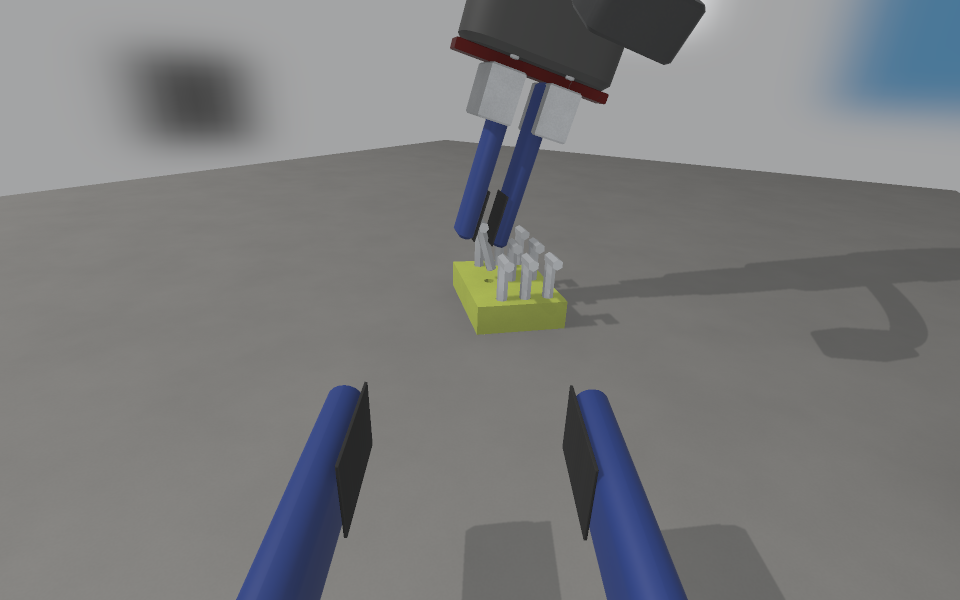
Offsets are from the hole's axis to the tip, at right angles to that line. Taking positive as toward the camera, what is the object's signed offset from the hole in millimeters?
-4.5 mm
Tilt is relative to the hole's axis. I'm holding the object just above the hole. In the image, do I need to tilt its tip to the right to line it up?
No
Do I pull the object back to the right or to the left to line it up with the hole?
left
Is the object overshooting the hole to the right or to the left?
right
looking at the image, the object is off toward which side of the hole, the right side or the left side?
the right side
